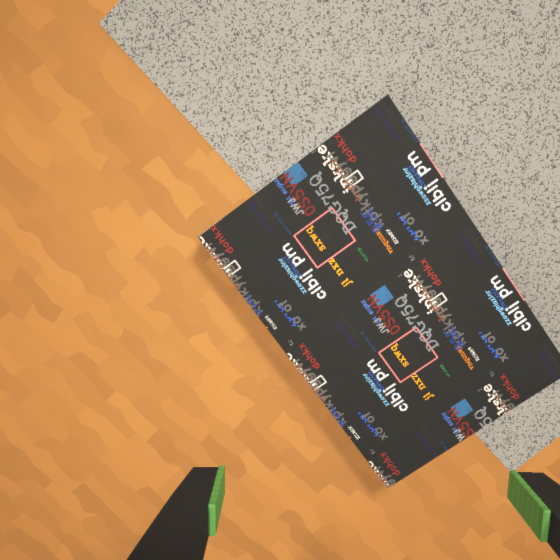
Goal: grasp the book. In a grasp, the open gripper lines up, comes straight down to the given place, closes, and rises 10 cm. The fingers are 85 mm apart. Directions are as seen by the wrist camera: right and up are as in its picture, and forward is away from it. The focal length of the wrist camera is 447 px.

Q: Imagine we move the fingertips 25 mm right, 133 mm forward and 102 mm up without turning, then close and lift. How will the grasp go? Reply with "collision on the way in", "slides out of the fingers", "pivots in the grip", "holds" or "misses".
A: collision on the way in

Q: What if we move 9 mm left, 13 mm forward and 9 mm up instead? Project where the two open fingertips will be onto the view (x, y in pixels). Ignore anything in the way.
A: (201, 433) and (459, 437)

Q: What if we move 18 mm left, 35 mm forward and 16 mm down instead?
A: (189, 480) and (413, 484)
